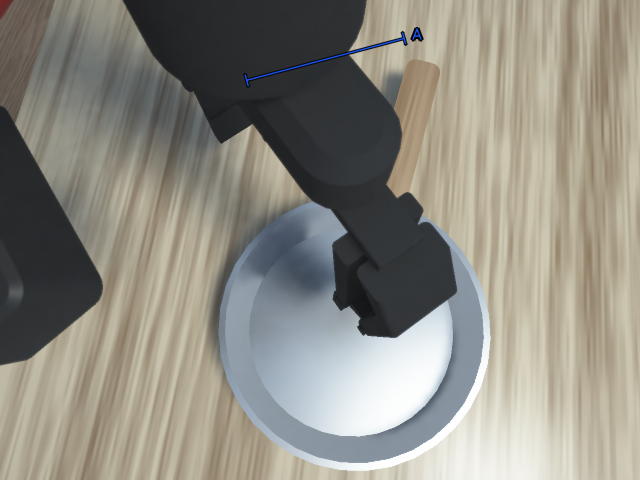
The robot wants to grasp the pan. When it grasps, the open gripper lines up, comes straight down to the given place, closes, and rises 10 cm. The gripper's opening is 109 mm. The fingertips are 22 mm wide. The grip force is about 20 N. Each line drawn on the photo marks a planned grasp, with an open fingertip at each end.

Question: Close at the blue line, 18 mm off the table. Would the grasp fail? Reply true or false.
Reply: true
